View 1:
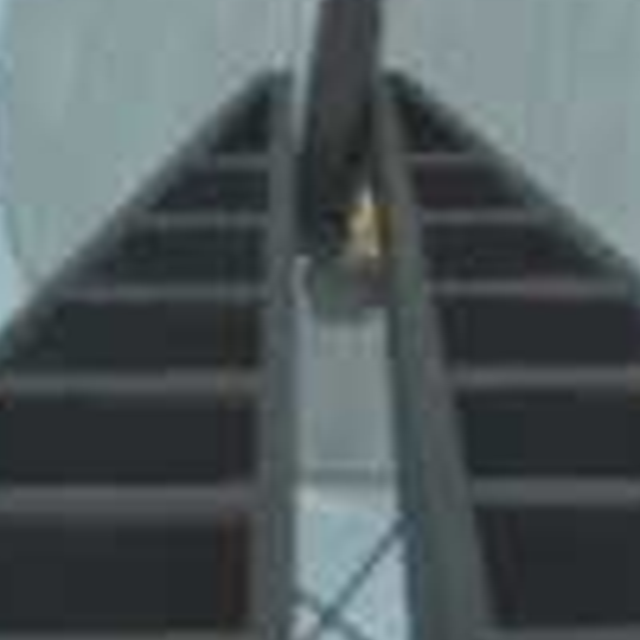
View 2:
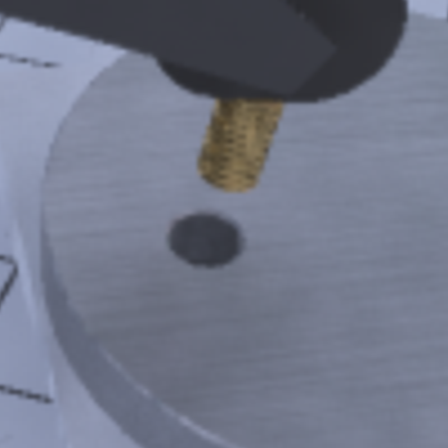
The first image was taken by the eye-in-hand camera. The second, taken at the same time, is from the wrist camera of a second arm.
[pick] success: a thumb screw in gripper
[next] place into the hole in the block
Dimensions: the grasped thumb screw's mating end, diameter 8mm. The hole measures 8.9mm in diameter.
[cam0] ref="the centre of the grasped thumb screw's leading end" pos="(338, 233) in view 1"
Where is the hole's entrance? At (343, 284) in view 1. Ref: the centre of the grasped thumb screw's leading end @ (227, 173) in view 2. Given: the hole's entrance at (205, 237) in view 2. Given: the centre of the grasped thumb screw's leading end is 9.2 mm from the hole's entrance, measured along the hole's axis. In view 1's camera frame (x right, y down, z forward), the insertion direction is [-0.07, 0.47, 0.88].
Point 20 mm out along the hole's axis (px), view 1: (360, 218)
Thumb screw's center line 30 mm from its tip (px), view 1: (341, 62)
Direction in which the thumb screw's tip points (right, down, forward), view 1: [0.00, 0.62, 0.79]
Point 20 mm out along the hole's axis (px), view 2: (223, 119)
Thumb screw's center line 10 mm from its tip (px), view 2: (248, 106)
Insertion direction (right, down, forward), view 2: [-0.03, 0.55, 0.84]
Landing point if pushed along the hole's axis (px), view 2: (218, 225)
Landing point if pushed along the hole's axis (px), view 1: (331, 263)

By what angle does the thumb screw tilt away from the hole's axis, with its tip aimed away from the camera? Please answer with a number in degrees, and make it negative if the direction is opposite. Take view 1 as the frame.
-9.1

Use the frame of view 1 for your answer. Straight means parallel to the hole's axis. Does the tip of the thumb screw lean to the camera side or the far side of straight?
It leans to the camera side, by 9.1°.

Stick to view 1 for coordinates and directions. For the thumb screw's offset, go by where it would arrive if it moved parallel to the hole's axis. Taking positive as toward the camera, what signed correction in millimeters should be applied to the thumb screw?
+2 mm

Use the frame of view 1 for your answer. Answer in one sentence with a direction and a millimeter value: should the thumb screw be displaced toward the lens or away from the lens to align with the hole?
It should be displaced 2 mm toward the lens.

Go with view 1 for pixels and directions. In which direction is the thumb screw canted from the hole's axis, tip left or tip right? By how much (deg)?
Right, 6.3°

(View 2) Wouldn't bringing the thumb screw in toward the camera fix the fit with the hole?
Yes

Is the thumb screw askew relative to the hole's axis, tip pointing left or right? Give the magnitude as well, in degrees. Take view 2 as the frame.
Left, 6.8°

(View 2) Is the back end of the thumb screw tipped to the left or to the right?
right
